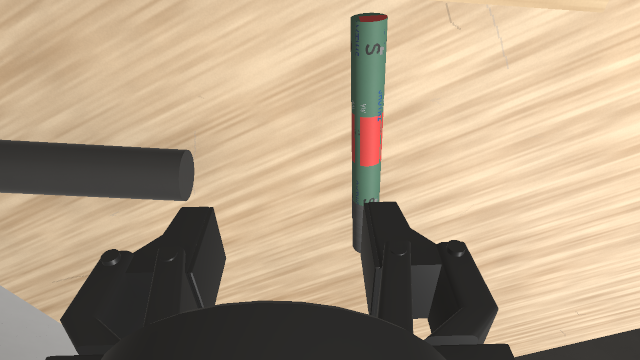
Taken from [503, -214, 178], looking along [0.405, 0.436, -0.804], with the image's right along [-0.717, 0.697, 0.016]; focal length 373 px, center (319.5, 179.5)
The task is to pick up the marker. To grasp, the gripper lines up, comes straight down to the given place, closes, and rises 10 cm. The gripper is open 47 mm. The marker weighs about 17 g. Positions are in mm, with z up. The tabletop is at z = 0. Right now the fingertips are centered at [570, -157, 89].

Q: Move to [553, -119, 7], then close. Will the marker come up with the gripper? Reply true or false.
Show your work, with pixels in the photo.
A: Open fingertips: [327, 145] and [415, 142]
Their height above the table: 7 mm
Way in: clear.
The fingers overlap it by 9 mm from their tips.
Width at the pads: 15 mm
Once gripped, the pads press on it head-on.
Weight: about 17 g
Center of mass: [366, 154], 6 mm horizontally from the middle of where it's gripped
The pads can hold that.
Answer: true

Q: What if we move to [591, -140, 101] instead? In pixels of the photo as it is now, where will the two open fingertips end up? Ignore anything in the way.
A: [214, 313] and [349, 310]

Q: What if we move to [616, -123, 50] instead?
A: [235, 260] and [328, 257]

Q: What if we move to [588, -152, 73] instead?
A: [209, 234] and [329, 230]

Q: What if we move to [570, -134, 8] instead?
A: [284, 147] and [373, 145]
